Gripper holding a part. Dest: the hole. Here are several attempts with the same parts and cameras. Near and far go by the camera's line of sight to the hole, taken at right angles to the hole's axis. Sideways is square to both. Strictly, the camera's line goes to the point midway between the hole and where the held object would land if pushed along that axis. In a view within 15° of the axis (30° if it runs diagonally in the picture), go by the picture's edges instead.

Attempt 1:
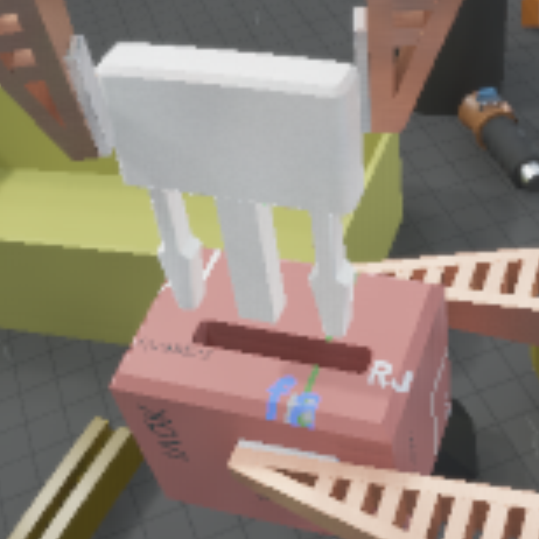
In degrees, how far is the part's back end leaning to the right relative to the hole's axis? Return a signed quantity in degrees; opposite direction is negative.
+3
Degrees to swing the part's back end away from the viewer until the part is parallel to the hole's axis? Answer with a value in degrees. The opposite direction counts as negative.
-3
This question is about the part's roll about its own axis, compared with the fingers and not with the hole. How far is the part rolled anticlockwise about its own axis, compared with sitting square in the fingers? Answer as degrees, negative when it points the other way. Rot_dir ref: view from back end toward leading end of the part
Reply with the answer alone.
-19
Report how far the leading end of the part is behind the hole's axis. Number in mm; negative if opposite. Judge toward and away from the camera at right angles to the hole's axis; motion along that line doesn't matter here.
-4
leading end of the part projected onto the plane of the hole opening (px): (277, 365)

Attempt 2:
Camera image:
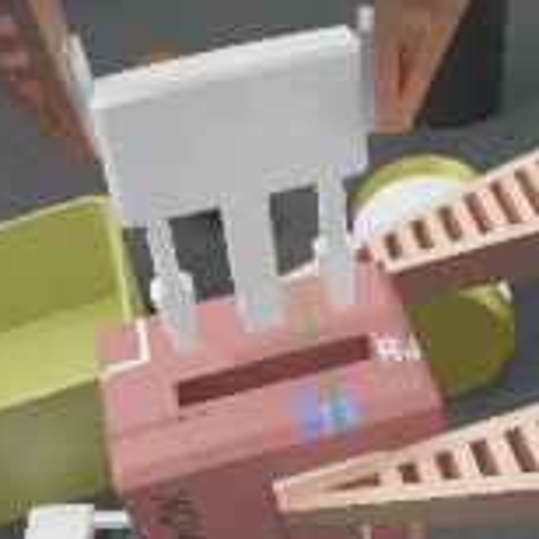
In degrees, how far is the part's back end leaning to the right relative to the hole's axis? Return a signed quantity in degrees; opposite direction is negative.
+1
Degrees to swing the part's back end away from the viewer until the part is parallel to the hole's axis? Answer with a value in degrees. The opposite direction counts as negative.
-3
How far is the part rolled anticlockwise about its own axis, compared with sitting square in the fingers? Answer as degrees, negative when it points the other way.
+16
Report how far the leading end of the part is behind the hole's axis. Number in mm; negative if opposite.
+4
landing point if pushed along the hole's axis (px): (269, 351)

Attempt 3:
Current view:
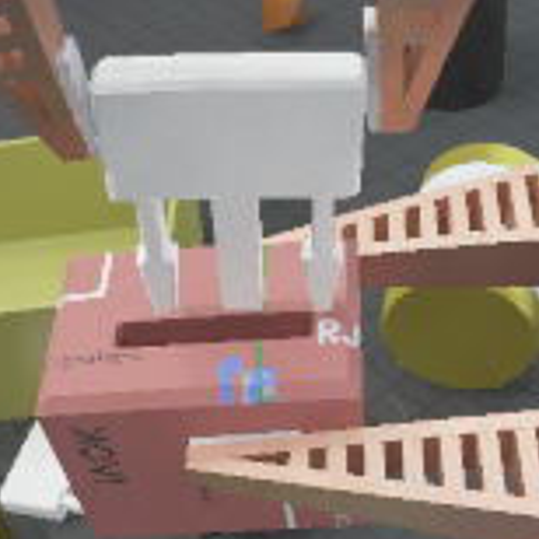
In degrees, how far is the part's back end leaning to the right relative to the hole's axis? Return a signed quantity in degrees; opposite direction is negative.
+2
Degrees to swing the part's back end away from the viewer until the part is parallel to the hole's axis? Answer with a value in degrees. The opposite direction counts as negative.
+3
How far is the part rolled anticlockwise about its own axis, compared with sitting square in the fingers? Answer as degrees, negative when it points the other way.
0
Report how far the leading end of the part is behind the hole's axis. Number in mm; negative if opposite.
+2
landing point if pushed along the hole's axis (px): (245, 312)

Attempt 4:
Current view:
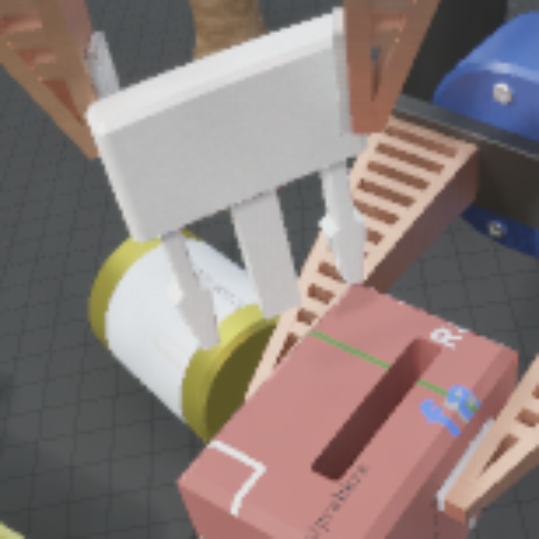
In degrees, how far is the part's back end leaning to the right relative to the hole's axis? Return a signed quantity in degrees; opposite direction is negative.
-4
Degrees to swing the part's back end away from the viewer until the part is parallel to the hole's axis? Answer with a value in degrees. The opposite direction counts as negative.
+2
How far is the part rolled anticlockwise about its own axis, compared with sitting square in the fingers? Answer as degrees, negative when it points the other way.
+23
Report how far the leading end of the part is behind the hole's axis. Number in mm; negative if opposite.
+11
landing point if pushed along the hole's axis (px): (291, 370)

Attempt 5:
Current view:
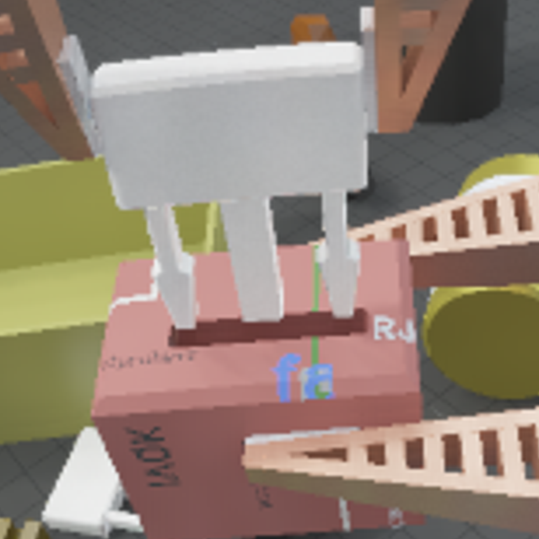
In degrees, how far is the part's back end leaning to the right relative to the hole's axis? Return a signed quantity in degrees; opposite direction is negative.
0
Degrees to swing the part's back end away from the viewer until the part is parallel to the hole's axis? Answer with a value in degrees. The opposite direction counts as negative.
0
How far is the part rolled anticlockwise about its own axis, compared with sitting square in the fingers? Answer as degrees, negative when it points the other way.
0
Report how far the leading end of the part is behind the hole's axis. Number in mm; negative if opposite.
0
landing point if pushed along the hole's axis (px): (267, 328)

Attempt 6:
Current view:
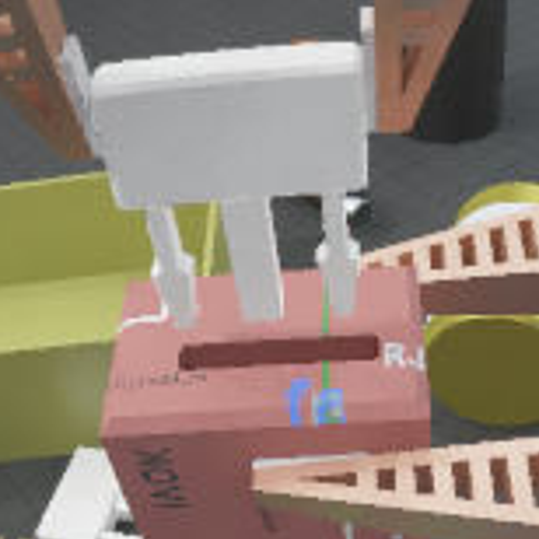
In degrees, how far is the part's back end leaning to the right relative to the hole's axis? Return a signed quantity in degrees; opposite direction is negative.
-2
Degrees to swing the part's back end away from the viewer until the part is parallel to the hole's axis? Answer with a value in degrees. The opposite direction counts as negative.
+1
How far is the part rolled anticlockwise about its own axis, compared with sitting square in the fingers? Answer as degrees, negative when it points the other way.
0
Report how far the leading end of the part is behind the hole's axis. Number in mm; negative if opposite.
+3
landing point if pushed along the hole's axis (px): (268, 340)

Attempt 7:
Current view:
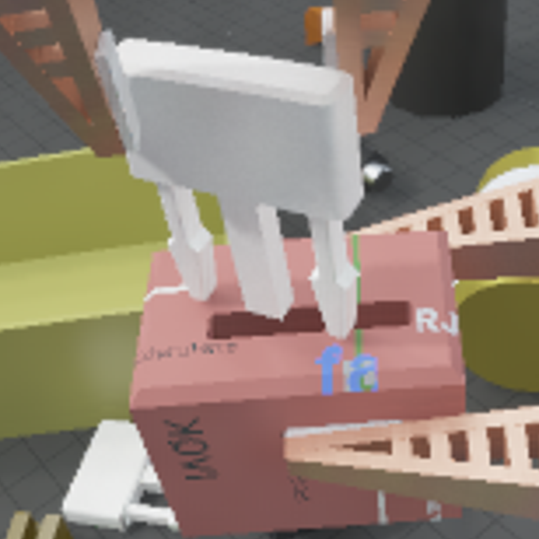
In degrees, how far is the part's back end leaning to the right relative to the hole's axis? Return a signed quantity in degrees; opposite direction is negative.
-2
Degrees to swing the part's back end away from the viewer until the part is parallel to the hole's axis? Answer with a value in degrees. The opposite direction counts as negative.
+1
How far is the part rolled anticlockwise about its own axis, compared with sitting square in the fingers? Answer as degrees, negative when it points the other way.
-26
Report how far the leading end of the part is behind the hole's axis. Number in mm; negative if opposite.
+2
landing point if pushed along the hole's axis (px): (272, 315)

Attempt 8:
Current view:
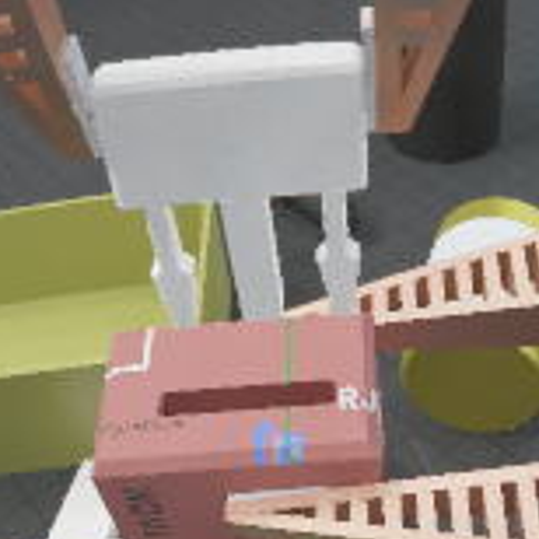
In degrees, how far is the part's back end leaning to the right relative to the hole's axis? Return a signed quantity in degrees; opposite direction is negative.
0
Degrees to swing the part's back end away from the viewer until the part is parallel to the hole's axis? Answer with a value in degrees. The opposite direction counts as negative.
0
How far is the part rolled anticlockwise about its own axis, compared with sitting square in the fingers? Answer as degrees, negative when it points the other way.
0
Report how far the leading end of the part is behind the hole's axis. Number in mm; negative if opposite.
-5
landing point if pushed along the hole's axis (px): (284, 410)
